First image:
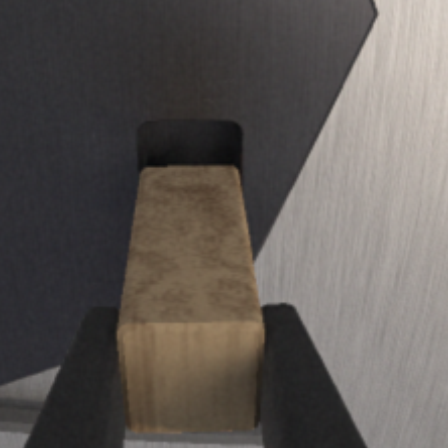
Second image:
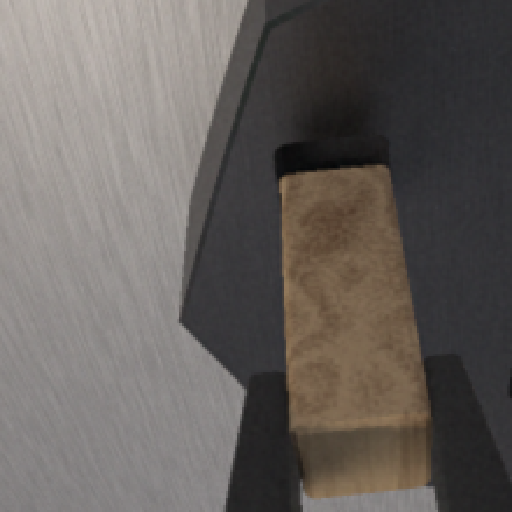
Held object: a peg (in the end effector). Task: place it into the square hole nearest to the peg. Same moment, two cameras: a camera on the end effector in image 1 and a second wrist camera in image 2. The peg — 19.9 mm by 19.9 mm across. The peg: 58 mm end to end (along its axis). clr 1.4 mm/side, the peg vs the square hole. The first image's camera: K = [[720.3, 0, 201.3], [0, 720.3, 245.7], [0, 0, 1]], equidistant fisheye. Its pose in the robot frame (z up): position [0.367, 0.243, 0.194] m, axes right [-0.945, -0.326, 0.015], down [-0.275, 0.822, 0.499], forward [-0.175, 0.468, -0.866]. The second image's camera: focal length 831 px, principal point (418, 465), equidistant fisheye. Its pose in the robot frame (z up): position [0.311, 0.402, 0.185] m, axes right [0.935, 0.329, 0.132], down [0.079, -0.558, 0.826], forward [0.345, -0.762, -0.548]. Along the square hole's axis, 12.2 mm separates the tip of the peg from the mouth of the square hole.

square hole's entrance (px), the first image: (190, 169)
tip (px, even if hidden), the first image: (190, 209)
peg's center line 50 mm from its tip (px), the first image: (191, 353)
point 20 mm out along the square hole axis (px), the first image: (190, 210)
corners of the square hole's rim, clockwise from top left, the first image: (136, 122), (242, 120), (240, 214), (141, 215)
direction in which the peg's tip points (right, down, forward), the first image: [-0.02, -0.47, 0.88]
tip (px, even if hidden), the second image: (337, 207)
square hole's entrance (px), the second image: (334, 185)
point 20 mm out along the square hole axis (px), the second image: (341, 248)
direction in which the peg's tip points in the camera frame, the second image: [-0.13, -0.84, 0.52]
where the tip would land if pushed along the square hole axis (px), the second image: (334, 170)
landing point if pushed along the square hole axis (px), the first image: (190, 184)

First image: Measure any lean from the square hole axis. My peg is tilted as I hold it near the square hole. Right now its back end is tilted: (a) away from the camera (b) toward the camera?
b

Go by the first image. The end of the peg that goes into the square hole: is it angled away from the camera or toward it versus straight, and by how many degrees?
Away from the camera, 2°

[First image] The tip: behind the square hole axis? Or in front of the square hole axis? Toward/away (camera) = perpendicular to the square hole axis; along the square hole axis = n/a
behind

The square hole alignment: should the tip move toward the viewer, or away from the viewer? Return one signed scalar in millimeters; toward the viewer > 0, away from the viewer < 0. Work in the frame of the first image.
+3.7

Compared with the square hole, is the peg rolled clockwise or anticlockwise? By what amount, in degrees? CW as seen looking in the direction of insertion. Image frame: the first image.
0°
